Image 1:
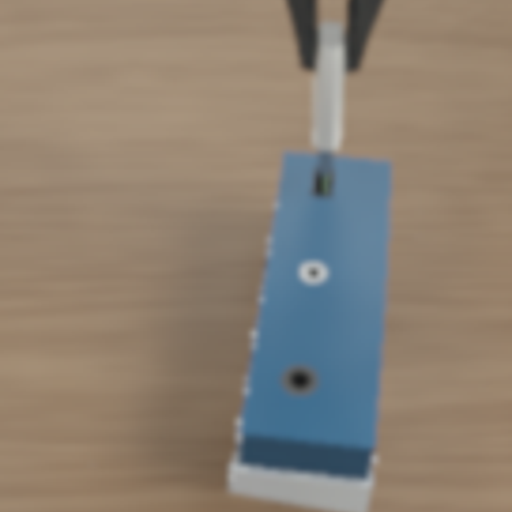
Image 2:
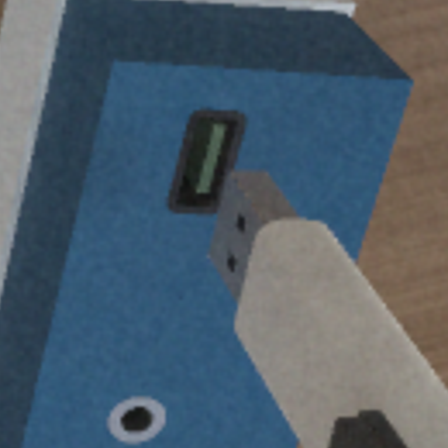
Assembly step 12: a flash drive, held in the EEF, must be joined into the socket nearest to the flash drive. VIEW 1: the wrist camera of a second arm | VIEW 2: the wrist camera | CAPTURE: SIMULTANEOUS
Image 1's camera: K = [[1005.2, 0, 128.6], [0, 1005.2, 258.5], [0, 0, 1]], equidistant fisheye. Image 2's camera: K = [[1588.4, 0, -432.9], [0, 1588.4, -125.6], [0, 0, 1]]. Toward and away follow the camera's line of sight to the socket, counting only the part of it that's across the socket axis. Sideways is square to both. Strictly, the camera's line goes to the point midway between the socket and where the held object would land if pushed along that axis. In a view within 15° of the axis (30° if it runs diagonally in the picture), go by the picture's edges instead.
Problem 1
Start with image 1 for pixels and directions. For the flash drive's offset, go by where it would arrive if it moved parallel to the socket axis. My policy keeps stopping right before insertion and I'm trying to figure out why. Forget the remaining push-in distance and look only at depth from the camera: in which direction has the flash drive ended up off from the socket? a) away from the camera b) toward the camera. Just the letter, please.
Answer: b
